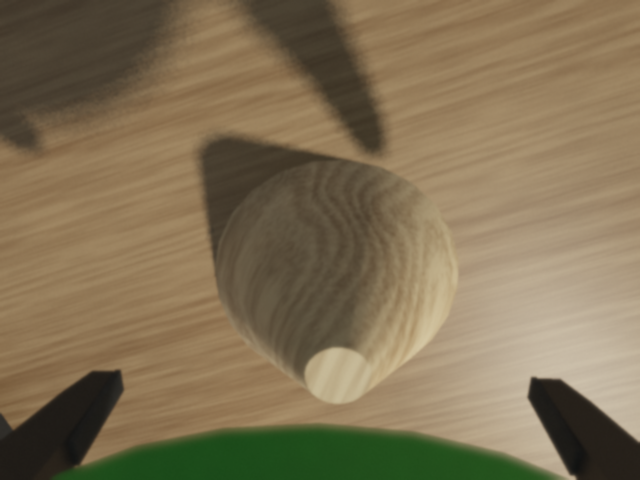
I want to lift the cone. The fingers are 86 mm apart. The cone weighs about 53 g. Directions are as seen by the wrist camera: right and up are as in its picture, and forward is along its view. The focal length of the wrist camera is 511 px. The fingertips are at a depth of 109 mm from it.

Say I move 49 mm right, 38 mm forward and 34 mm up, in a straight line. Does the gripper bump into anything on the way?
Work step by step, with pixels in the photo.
Path of the gripper's tip: (324, 383) to (493, 228)
Height above the table: 52 mm to 4 mm
After 39 mm, a finger hits the cone at (260, 293).
Answer: Yes.
